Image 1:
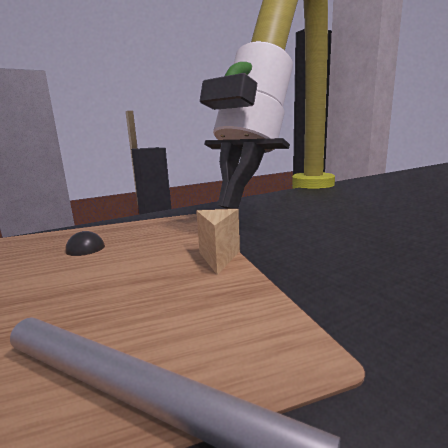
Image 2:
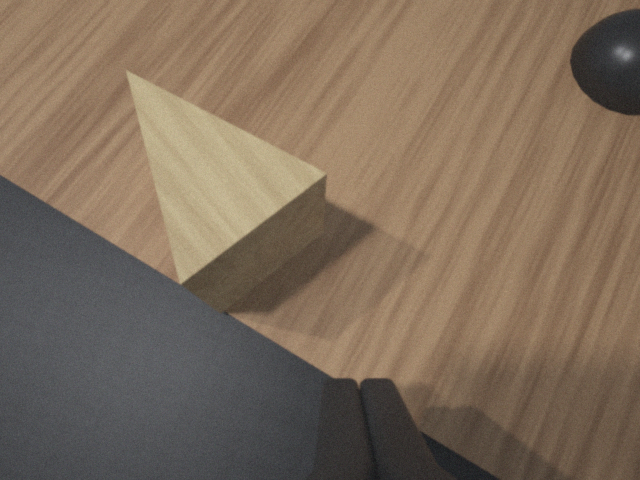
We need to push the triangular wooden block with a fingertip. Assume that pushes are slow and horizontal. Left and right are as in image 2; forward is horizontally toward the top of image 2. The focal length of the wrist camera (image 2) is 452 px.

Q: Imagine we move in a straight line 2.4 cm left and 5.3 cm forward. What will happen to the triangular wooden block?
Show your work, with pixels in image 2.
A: The push goes from [358, 422] to [259, 198].
In image 2, it goes mostly up.
The center of mass is at [227, 205]. Projected to the push's height, it's at [218, 187].
The push's line passes right of the center of mass.
Pushing up, right of the center of mass, turns it counterclockwise.
Answer: It slides, and turns counterclockwise by about 20° (seen from above).
